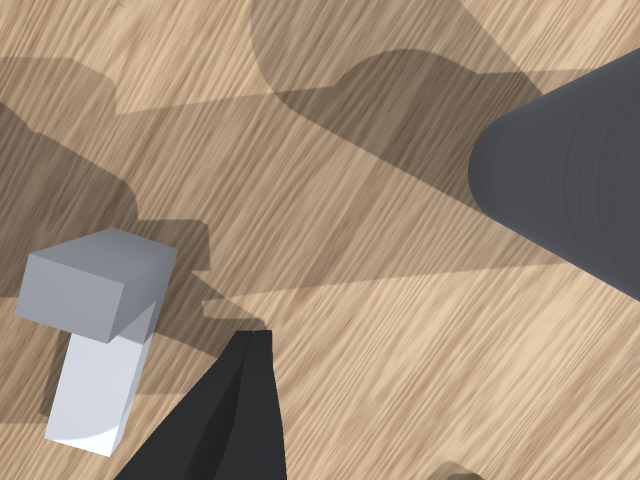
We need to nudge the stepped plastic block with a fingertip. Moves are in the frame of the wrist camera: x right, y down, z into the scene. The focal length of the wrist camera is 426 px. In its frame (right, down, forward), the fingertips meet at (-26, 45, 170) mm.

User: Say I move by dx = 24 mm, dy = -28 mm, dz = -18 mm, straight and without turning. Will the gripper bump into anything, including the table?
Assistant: No

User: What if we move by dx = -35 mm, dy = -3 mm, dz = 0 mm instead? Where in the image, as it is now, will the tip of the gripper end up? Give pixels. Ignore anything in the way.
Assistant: (165, 345)
